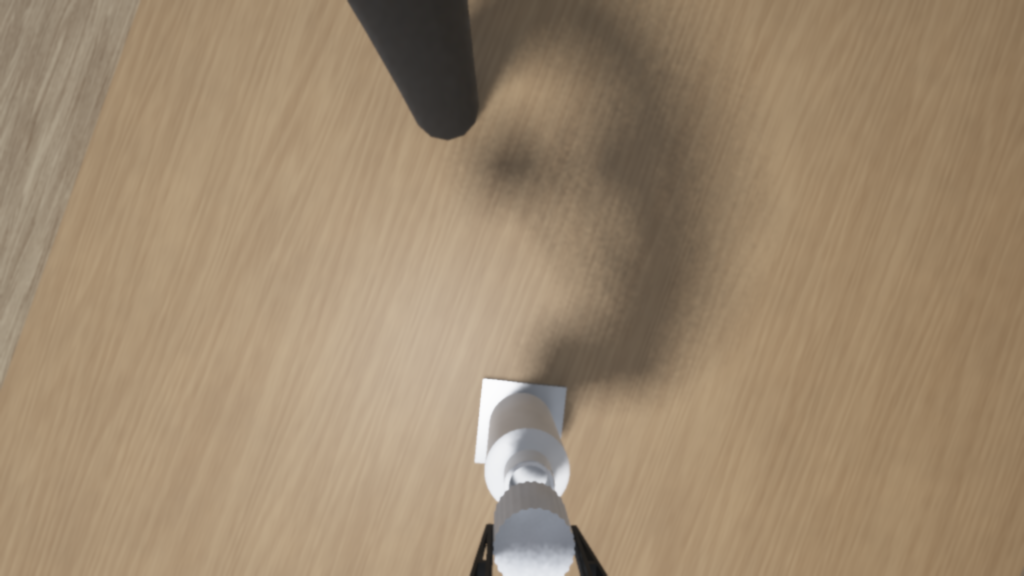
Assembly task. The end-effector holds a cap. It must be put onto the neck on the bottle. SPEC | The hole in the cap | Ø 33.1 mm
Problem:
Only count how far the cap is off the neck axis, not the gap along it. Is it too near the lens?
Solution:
Yes
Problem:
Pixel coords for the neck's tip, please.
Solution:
x=529, y=486
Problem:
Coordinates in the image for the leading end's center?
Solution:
x=530, y=516
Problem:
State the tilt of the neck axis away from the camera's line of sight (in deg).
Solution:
27°
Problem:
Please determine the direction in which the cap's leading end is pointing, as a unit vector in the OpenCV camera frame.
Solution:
[-0.03, -0.01, 1.00]
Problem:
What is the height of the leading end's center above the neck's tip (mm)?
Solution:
43.5 mm
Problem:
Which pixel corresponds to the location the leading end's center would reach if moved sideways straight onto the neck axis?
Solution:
x=535, y=530
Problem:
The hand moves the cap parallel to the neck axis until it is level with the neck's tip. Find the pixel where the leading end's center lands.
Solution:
x=524, y=475
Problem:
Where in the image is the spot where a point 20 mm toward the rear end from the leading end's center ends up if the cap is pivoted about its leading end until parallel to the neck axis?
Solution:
x=533, y=542
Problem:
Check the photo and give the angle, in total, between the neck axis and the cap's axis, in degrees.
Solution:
0°
